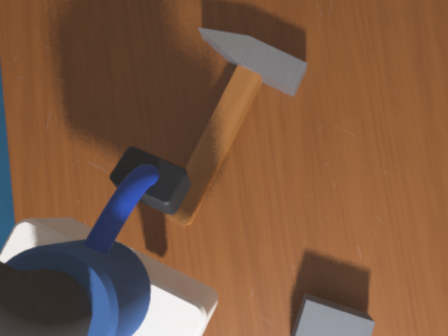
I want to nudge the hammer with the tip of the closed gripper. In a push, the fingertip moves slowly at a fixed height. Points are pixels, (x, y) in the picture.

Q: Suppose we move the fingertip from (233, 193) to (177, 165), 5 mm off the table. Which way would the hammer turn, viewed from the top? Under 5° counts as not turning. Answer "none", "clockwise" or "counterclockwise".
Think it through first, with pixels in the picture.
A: In the picture, it goes mostly left.
The center of mass is at (256, 69).
The push's line passes below the center of mass.
Pushing left, below the center of mass, turns it clockwise.
Answer: clockwise
